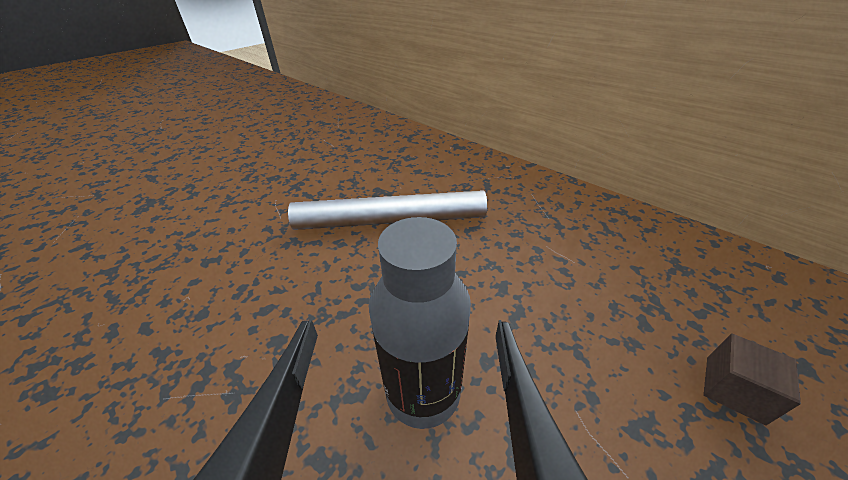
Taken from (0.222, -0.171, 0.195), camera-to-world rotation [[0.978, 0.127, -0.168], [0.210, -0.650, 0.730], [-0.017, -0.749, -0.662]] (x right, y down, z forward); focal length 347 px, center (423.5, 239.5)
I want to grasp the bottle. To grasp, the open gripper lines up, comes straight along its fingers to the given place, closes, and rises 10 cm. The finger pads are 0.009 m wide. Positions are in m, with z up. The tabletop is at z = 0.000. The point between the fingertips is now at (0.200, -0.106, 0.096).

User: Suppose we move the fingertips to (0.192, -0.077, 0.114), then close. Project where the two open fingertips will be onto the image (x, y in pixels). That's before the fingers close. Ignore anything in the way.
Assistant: (318, 227) and (485, 227)

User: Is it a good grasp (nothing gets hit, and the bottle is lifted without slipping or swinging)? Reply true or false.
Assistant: true

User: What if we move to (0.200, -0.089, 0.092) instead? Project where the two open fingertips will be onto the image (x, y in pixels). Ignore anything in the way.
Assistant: (337, 295) and (498, 295)

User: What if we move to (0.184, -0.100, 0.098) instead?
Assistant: (280, 301) and (453, 302)

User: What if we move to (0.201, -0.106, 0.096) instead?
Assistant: (317, 327) and (499, 328)

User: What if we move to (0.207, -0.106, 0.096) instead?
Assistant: (333, 330) and (517, 332)

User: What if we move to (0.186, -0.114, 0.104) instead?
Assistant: (258, 324) and (454, 325)

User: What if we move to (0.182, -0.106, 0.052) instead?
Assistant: (298, 379) and (440, 380)

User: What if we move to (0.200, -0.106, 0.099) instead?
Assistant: (313, 322) and (497, 323)
